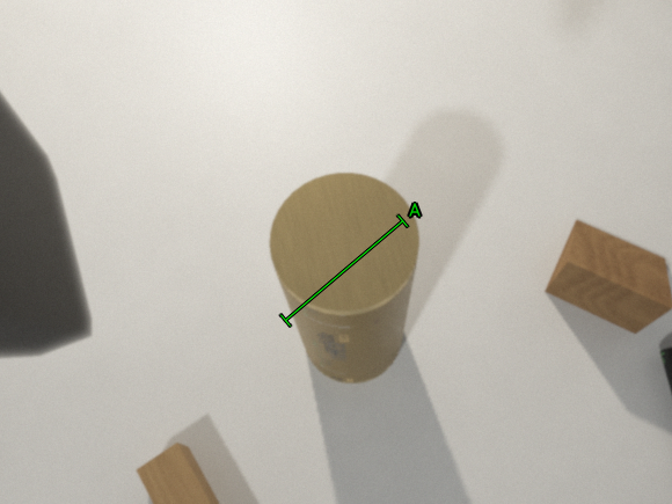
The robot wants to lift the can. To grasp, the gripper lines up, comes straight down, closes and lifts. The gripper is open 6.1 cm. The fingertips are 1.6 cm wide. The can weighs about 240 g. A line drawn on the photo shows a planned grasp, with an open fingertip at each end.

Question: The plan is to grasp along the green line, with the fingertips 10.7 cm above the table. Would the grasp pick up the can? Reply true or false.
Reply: true
